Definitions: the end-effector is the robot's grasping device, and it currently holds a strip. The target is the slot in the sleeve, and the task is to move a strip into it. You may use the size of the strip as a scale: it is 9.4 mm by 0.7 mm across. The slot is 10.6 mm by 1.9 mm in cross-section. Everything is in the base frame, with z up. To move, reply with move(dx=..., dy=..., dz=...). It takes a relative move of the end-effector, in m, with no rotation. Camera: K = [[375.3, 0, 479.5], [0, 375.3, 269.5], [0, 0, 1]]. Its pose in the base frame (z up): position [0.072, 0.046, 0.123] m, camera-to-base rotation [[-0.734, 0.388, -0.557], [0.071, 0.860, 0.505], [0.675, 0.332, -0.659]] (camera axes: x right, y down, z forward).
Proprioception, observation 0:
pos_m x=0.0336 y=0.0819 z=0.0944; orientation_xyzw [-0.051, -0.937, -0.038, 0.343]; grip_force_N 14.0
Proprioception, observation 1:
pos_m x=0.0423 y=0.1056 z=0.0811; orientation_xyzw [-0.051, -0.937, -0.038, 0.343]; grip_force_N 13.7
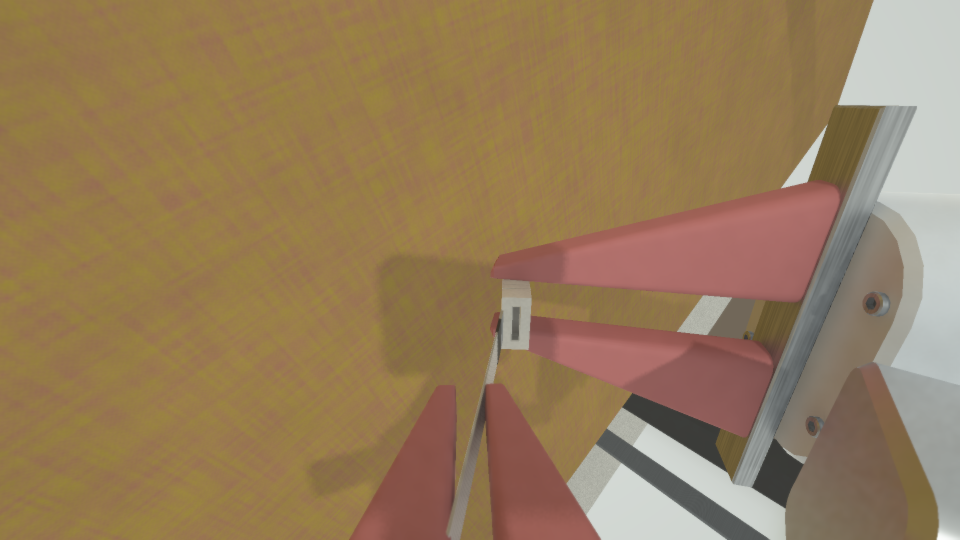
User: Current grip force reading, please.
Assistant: 13.7 N
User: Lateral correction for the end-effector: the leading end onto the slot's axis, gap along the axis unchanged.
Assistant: move(dx=-0.0025, dy=0.0015, dz=0.0028)
